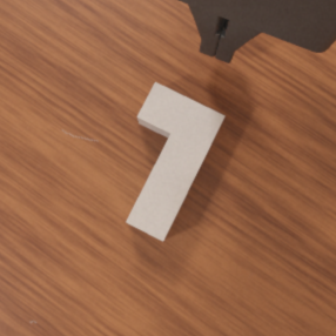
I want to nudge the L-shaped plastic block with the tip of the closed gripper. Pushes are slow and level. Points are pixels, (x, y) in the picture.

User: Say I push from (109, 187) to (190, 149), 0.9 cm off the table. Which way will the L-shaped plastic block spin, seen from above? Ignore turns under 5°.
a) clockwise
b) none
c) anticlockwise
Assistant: c
